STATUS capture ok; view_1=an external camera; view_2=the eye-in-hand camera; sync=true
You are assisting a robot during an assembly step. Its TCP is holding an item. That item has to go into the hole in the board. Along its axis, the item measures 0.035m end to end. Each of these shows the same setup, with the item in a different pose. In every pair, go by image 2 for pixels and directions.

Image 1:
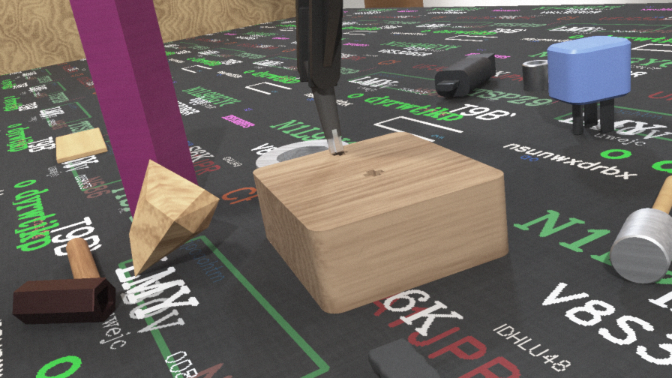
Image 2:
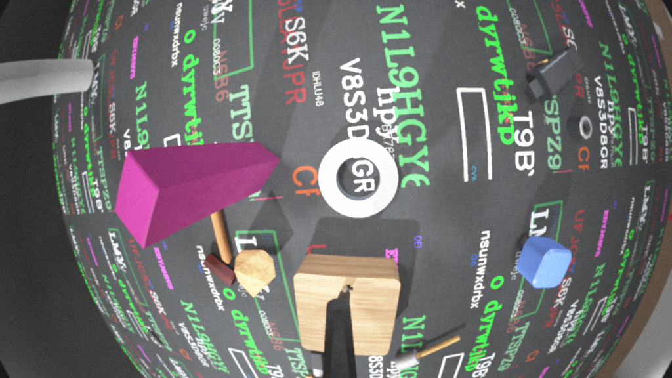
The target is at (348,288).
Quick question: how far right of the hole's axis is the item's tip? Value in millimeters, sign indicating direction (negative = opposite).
-1.2

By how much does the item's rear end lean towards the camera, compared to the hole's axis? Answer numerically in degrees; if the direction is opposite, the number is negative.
+9

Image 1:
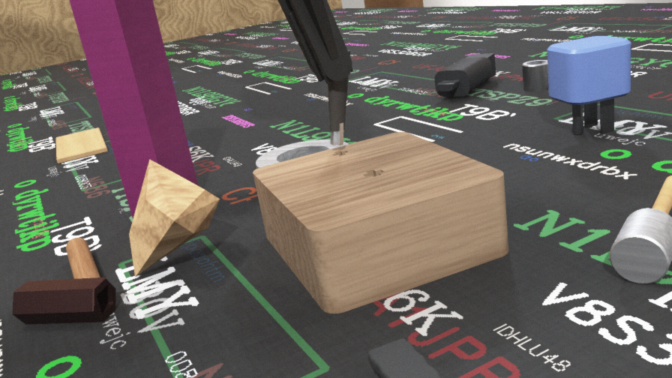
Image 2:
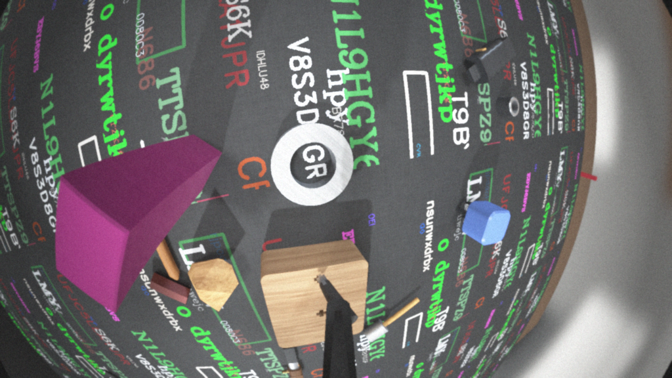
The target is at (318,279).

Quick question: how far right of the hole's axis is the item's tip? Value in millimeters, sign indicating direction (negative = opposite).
+1.3

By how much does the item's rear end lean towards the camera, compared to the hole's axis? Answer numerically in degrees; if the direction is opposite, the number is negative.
-6

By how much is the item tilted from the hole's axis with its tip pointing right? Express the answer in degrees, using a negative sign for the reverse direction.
-8

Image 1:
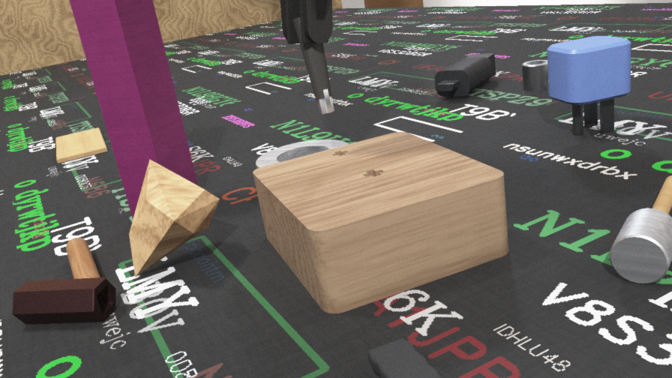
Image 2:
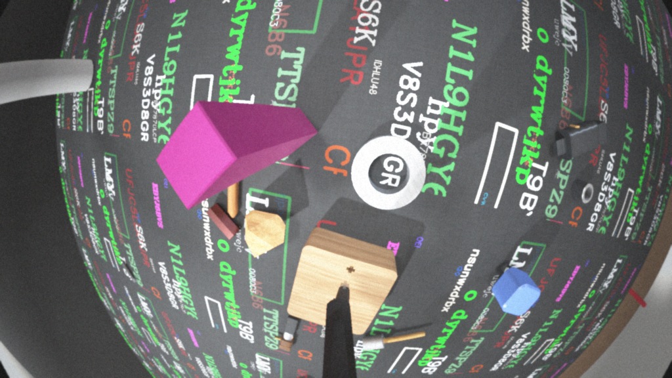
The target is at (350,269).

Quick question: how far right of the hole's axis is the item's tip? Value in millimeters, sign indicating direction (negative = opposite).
-2.1

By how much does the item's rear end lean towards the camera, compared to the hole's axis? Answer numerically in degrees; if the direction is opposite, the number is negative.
+8

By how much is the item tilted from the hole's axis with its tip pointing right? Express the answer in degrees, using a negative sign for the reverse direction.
0

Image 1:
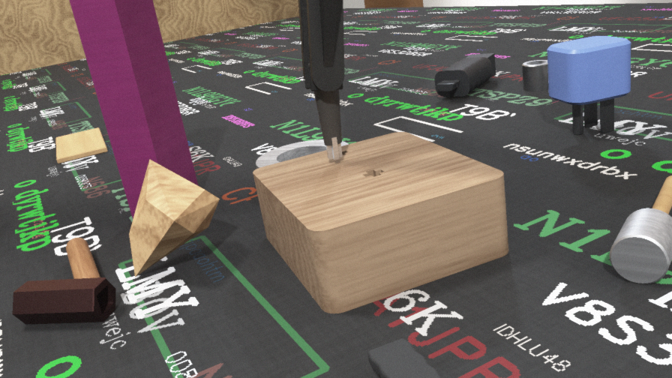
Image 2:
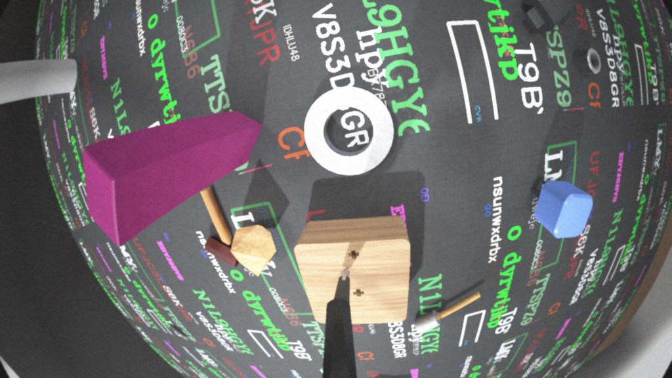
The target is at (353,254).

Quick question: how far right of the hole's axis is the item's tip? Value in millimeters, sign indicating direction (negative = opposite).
-3.3

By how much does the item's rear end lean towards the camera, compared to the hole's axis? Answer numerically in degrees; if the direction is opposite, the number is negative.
-6

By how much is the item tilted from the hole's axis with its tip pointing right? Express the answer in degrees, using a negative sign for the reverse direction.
-1

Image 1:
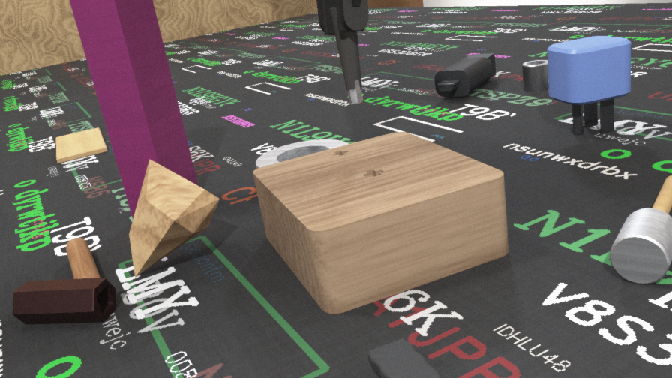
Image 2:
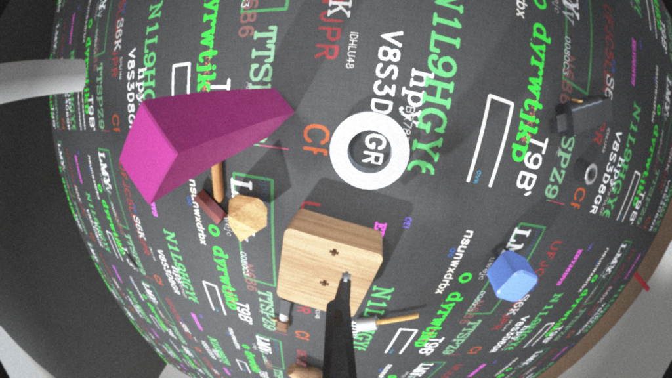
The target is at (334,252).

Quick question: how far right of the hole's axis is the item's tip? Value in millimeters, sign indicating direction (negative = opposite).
+10.0

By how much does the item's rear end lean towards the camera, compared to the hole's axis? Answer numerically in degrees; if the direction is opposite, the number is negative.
0

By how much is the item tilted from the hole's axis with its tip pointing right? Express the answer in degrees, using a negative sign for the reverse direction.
0

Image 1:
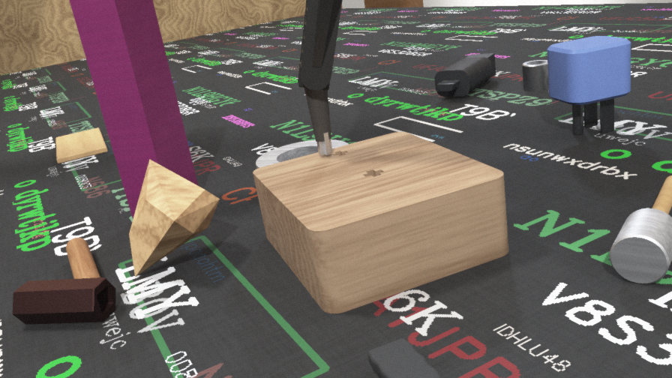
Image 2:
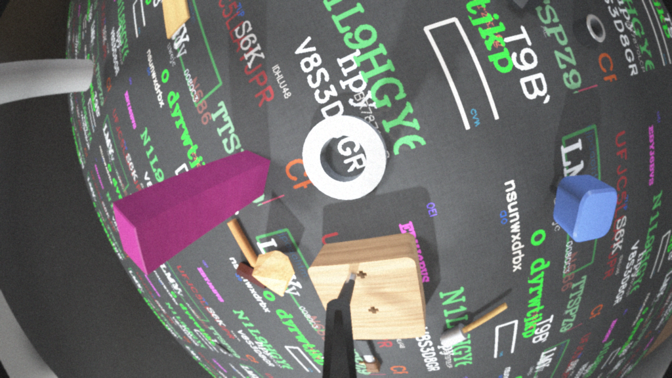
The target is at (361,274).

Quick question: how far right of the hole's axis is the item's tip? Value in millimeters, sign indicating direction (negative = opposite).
-5.0

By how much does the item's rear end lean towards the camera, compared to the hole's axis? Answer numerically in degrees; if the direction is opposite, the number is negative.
-2

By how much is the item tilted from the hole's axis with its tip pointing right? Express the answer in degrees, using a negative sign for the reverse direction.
-1
